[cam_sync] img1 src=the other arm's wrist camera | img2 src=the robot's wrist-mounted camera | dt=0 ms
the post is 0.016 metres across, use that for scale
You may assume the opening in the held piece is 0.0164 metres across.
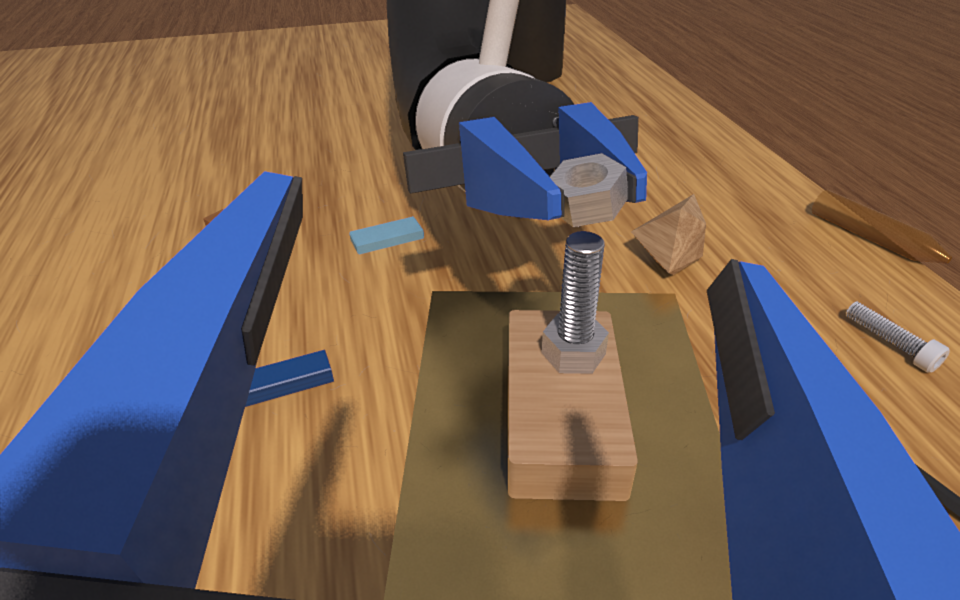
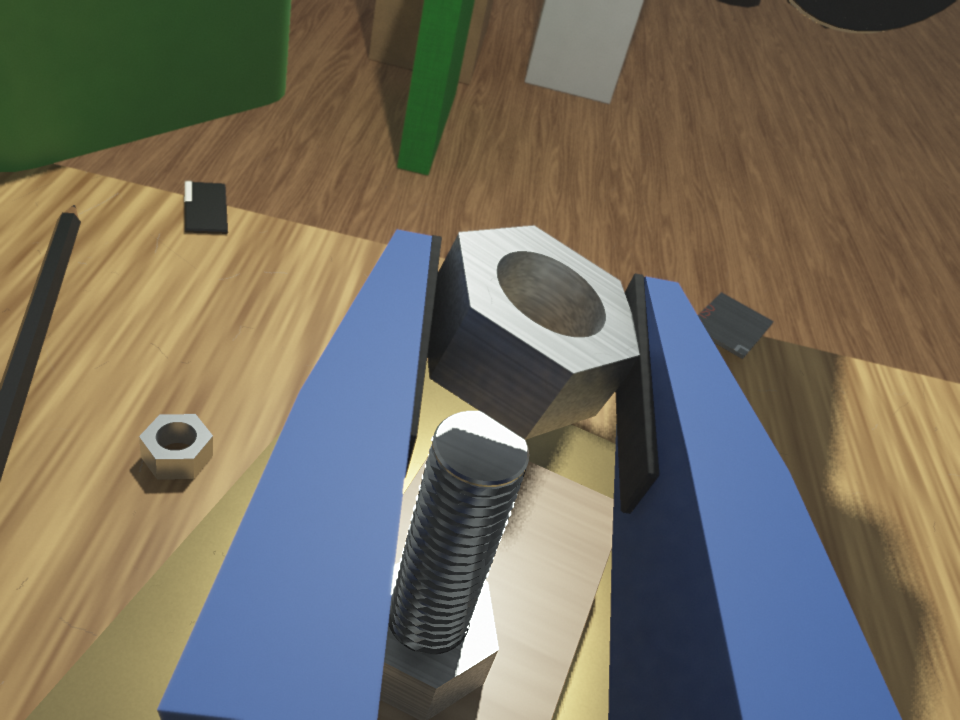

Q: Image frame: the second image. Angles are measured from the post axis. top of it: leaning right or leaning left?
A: right
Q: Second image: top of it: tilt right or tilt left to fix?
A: left
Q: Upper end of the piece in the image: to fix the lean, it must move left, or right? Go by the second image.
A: left
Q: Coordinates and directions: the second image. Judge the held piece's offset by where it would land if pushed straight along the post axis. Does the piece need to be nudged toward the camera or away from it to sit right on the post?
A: Toward it
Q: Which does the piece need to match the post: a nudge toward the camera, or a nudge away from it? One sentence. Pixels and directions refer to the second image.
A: It needs a nudge toward the camera.
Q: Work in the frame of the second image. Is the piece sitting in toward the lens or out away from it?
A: out
